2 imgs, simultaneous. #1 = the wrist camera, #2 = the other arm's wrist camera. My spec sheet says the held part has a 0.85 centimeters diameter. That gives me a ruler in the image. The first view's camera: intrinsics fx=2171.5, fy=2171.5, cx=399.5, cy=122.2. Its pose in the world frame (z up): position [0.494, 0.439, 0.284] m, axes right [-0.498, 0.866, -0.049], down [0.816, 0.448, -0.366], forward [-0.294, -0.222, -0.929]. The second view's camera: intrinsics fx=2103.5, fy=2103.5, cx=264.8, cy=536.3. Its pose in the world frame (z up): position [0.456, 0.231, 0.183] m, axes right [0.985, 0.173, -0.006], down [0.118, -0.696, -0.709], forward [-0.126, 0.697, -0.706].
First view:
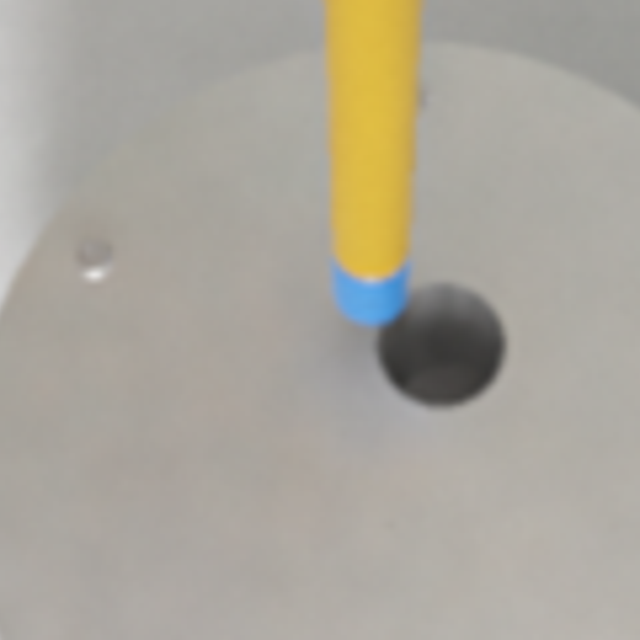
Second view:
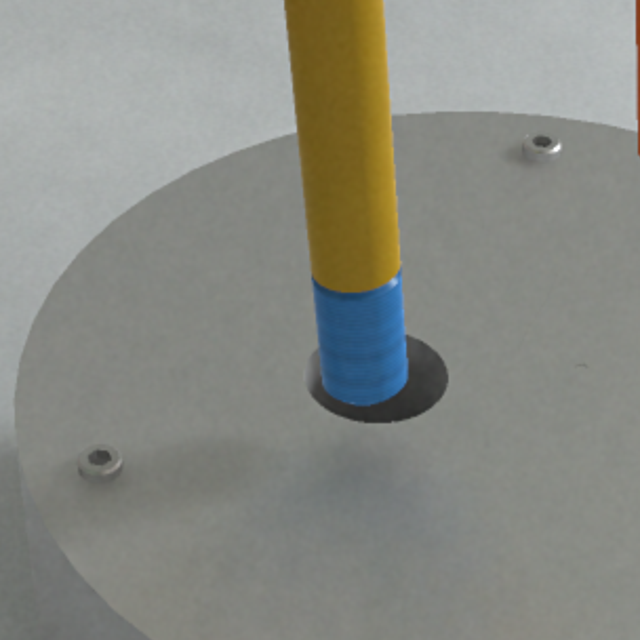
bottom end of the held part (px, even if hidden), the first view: (371, 292)
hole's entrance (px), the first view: (441, 344)
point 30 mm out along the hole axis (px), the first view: (432, 266)
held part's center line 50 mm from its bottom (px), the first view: (372, 98)
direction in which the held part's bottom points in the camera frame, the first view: [-0.01, 0.43, 0.90]
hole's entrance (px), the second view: (376, 375)
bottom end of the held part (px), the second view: (365, 384)
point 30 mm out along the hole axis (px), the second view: (386, 133)
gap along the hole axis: 6 mm
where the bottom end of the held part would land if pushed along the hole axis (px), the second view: (363, 432)
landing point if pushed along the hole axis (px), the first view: (374, 308)
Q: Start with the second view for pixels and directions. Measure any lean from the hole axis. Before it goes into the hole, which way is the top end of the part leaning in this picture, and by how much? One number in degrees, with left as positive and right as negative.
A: 5°
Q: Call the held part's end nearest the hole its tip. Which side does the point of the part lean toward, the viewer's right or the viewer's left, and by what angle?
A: The viewer's right, 5°
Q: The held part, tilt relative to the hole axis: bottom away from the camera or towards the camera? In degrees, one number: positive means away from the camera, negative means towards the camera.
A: -2
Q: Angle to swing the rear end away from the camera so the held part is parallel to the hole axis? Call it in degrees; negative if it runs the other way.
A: -2
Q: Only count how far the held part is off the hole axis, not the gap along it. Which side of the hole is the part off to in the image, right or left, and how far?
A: Left, 1 mm
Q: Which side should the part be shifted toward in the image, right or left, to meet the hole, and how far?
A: Right, 1 mm
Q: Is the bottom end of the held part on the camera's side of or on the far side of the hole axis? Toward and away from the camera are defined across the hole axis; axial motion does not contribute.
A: camera's side
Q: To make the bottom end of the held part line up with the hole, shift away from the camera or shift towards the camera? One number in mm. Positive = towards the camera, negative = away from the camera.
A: -9
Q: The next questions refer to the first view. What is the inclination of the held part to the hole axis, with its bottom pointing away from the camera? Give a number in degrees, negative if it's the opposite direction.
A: -4
